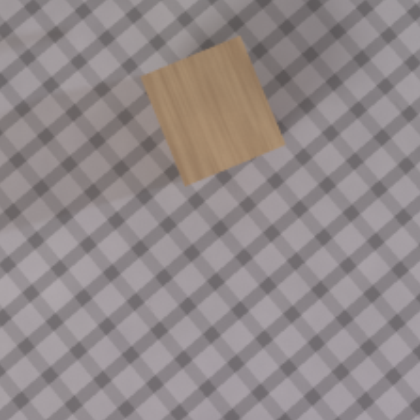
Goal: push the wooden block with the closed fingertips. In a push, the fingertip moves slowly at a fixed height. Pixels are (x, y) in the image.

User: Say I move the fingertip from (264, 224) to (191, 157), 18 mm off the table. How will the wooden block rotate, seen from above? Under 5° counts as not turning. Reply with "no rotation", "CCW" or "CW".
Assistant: CW
